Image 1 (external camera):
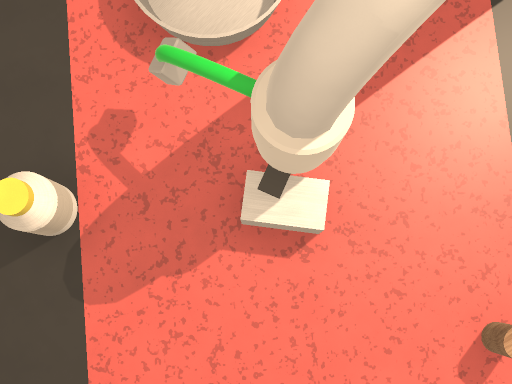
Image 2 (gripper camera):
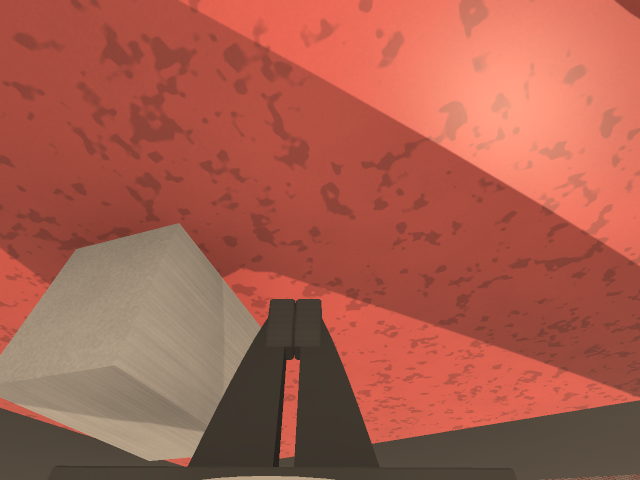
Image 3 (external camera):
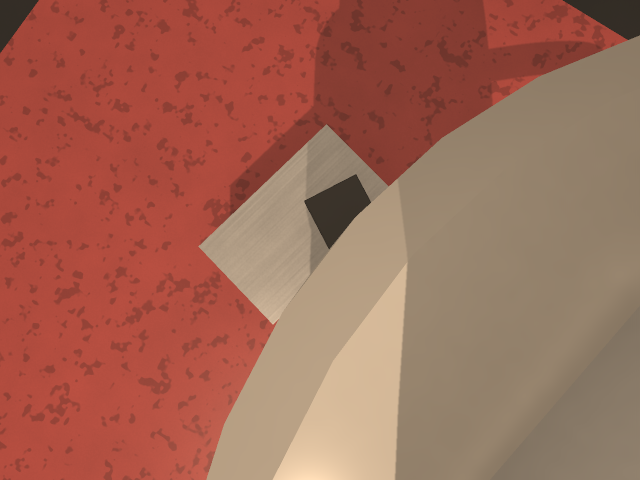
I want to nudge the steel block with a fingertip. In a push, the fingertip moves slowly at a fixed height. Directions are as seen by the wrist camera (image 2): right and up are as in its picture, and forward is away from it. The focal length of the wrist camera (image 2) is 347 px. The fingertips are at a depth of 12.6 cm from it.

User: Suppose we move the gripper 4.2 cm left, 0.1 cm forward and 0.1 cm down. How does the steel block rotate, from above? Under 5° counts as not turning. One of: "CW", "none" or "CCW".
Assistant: CCW

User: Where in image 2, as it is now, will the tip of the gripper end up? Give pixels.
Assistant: (181, 308)

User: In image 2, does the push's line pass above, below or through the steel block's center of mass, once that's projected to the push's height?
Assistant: Above it

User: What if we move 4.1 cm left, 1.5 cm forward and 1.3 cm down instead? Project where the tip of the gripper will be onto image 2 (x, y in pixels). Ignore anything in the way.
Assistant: (197, 330)

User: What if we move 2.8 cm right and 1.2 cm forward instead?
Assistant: (368, 300)
